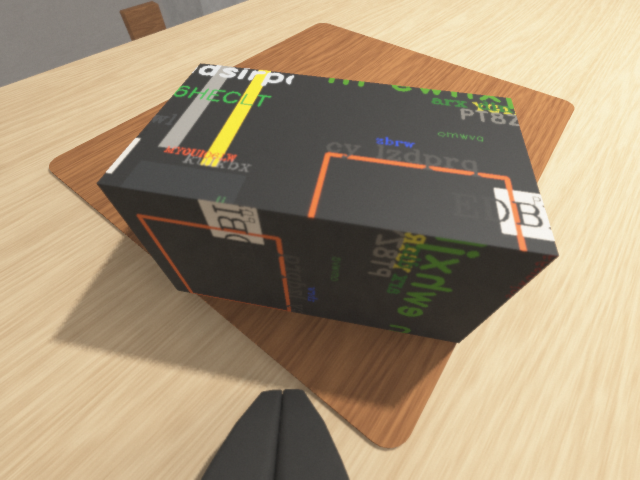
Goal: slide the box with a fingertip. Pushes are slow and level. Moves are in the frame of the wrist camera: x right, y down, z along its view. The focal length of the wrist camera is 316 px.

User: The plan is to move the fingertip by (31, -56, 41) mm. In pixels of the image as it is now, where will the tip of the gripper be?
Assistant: (357, 237)

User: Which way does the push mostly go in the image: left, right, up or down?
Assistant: up

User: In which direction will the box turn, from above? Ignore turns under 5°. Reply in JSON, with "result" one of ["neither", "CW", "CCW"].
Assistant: {"result": "CCW"}
